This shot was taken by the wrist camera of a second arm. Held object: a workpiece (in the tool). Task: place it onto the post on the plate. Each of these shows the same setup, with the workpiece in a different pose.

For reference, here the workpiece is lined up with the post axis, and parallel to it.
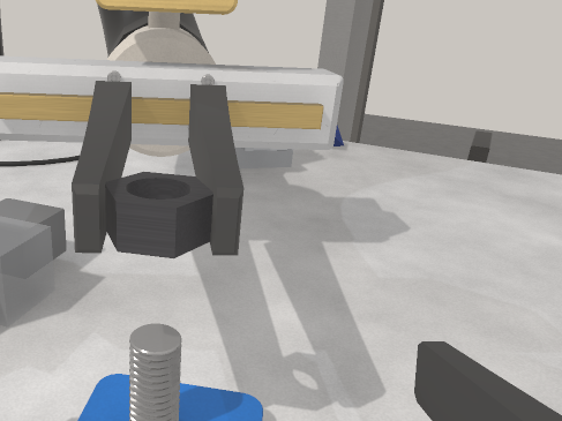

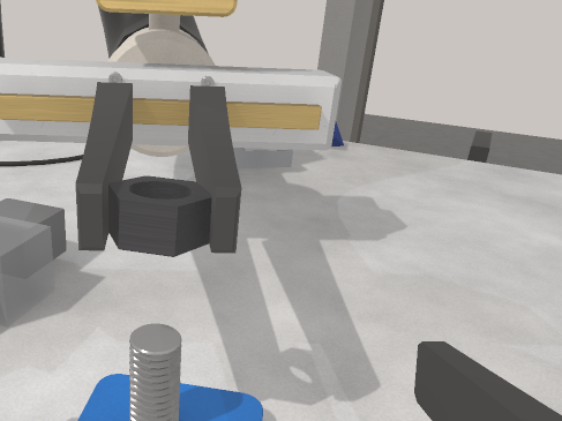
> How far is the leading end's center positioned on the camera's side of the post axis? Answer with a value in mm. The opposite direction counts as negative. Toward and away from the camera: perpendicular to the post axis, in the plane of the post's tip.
-2.4
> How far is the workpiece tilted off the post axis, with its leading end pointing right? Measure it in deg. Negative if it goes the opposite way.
-2
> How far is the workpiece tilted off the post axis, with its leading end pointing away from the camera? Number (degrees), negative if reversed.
-3

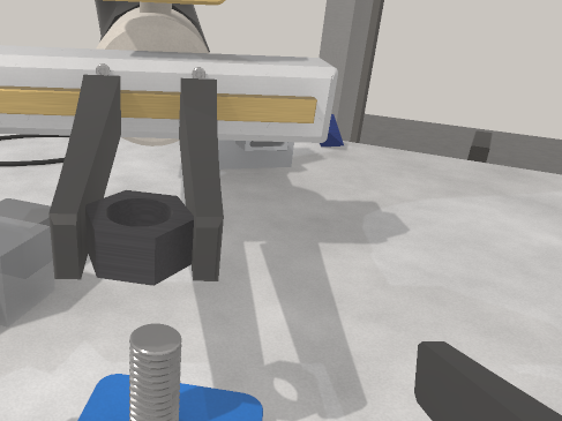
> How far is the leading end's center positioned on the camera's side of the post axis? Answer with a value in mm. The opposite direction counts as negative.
2.0
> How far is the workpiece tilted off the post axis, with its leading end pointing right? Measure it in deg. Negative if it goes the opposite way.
0
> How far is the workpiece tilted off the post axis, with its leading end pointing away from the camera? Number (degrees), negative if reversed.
4

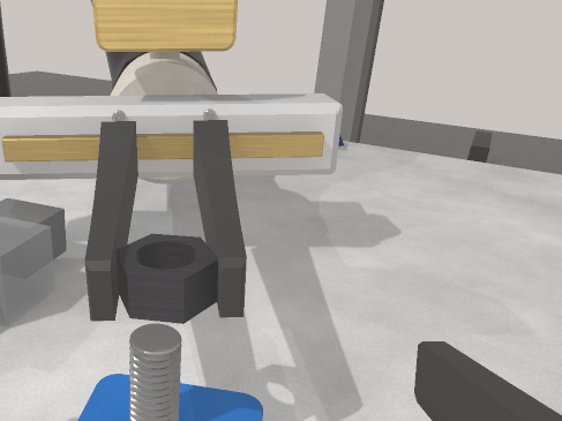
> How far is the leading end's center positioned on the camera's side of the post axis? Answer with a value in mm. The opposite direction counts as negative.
-0.2
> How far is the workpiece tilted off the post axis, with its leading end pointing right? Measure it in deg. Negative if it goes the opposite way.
3
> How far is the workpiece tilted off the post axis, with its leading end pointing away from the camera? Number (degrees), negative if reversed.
1

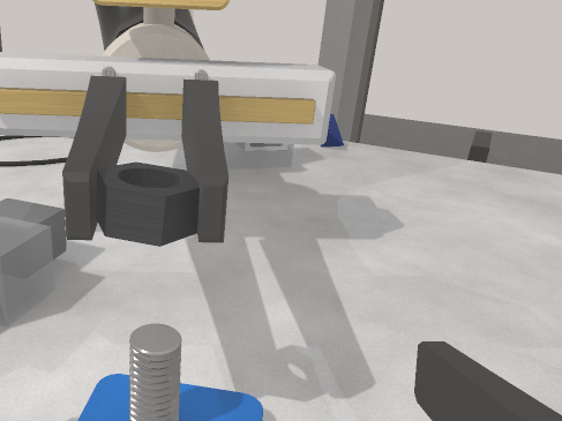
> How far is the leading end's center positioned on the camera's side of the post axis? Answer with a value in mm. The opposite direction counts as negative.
-3.0
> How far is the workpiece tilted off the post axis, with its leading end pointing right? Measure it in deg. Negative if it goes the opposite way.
-4
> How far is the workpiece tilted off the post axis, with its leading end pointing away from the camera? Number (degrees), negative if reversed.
-1

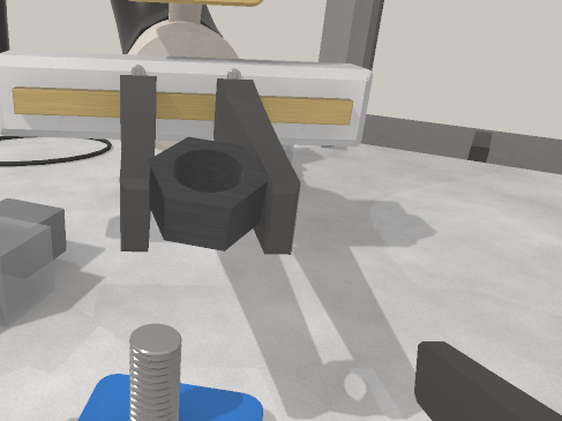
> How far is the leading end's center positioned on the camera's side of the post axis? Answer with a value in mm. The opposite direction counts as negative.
3.3
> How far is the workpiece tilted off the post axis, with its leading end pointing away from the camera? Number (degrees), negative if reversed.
19
